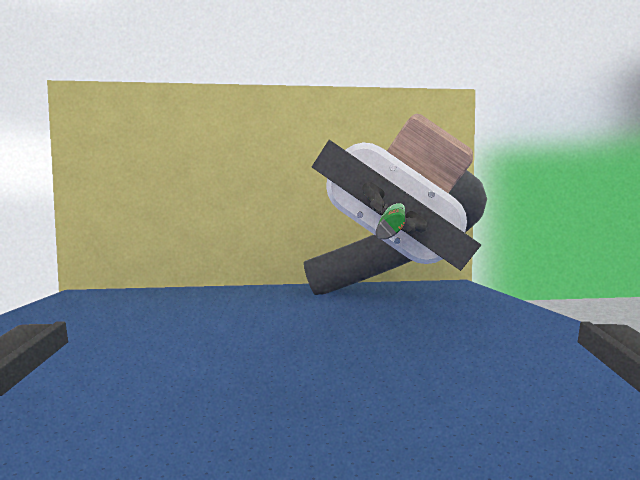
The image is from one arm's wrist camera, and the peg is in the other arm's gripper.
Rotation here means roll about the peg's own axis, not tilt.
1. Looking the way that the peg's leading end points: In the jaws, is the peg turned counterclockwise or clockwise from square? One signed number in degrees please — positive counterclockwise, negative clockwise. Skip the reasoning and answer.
+13.2
